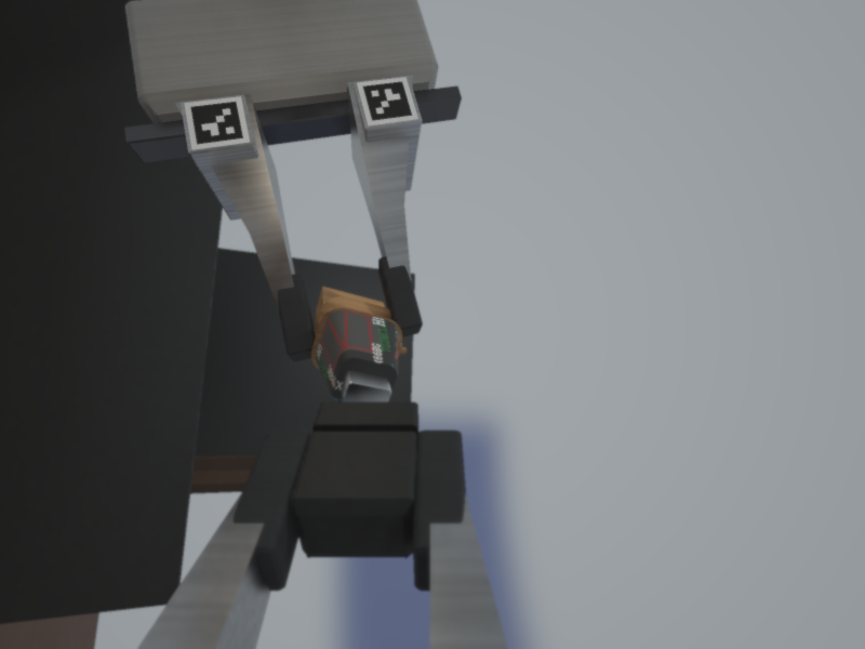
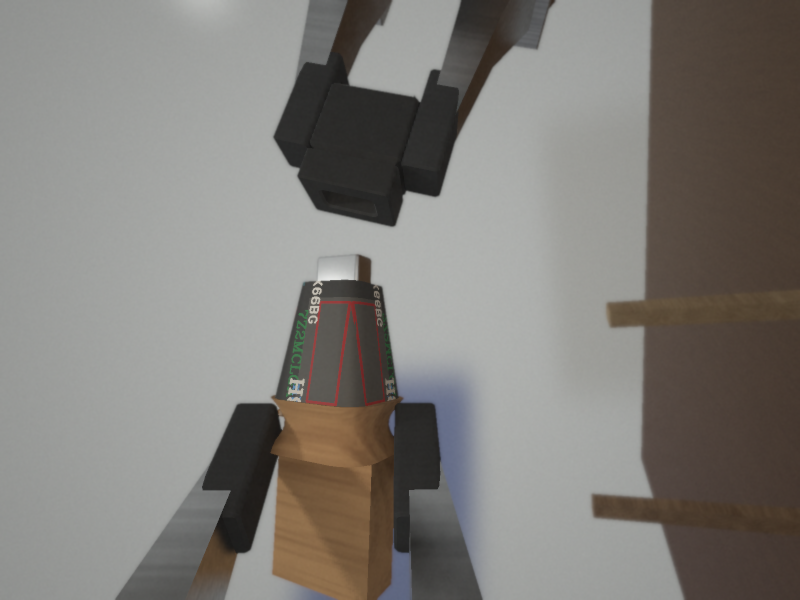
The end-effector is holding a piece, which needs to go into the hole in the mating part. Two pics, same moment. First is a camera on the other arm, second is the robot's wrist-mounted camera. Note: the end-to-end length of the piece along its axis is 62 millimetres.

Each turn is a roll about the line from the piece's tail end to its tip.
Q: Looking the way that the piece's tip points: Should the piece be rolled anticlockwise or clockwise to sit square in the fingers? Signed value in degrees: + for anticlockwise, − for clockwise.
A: -27
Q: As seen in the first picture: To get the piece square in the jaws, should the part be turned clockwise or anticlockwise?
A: Anticlockwise
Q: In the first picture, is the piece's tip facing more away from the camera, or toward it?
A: Toward
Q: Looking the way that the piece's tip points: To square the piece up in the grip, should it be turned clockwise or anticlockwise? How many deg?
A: 27° clockwise
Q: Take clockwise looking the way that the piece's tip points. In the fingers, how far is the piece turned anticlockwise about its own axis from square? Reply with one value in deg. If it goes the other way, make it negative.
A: 27
